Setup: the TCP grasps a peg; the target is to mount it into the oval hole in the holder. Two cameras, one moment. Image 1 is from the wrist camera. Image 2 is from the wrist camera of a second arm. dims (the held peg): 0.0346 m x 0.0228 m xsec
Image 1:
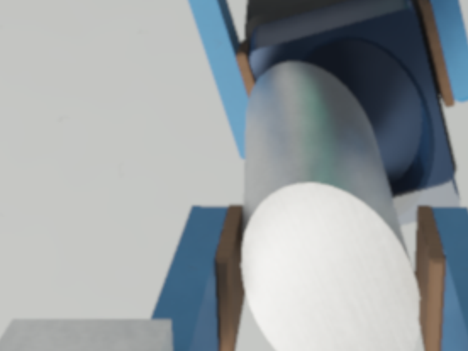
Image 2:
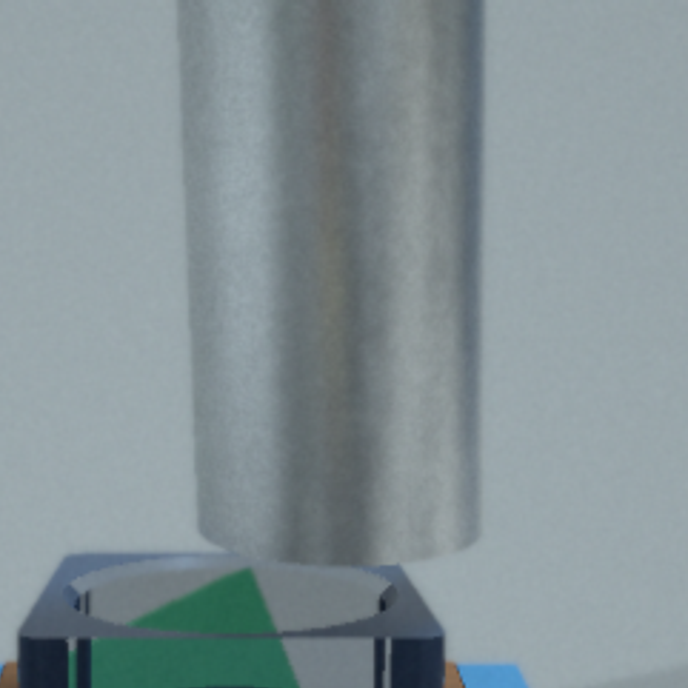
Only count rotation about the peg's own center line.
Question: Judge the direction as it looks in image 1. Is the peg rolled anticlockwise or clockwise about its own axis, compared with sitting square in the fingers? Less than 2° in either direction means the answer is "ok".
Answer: Anticlockwise
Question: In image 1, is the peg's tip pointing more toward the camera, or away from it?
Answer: Away
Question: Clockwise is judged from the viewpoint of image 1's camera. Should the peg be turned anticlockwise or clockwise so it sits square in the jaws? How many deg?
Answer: 22° clockwise
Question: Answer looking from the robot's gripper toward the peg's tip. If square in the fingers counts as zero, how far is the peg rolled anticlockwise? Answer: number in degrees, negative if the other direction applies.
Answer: 22
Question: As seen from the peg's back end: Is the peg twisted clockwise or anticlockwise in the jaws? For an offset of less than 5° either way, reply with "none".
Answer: Anticlockwise
